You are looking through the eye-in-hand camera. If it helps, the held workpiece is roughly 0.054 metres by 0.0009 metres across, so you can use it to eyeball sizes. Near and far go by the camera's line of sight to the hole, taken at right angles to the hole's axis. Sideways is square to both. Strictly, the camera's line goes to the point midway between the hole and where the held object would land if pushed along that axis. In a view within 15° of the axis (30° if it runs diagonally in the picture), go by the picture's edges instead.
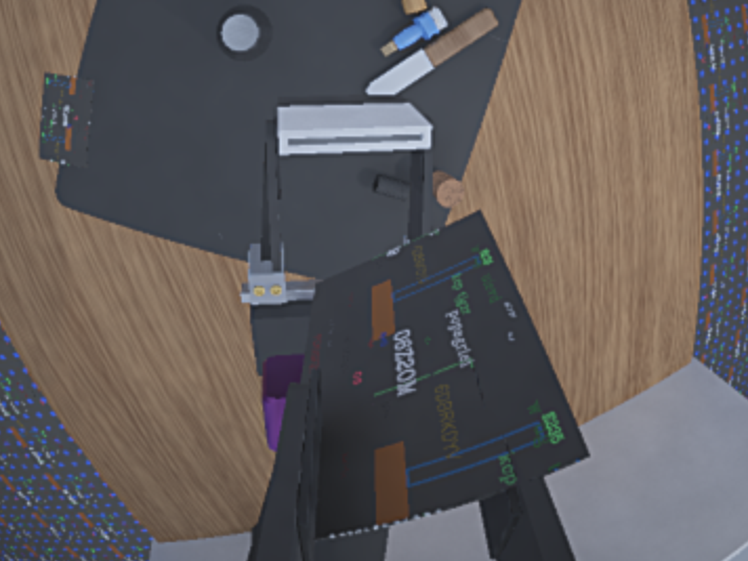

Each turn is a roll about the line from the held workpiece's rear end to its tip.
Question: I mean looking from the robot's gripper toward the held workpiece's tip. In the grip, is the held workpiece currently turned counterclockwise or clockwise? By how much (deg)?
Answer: Counterclockwise, 28.5°
